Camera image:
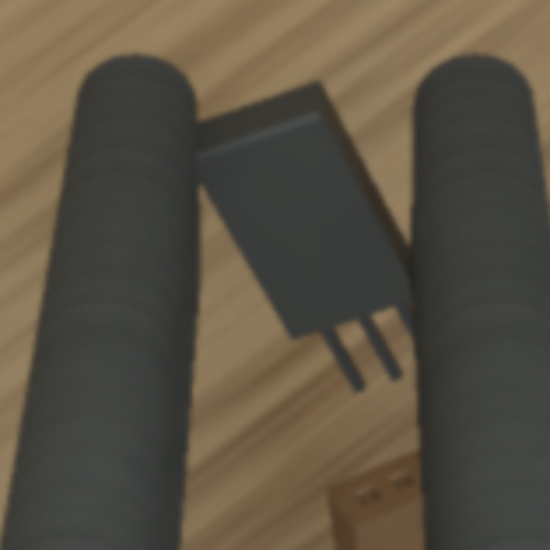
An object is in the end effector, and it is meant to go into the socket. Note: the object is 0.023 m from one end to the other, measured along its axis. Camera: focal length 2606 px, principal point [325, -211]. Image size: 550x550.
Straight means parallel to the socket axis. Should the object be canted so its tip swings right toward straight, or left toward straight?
Left

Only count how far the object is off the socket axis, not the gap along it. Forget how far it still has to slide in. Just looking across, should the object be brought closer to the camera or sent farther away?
closer

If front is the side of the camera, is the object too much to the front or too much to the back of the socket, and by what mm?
Too much to the back, 1 mm.

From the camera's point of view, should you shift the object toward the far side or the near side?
The near side

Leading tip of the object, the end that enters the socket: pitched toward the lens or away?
Away

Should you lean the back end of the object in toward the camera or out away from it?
away

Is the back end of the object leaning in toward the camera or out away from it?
toward

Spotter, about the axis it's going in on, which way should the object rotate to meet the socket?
Counterclockwise
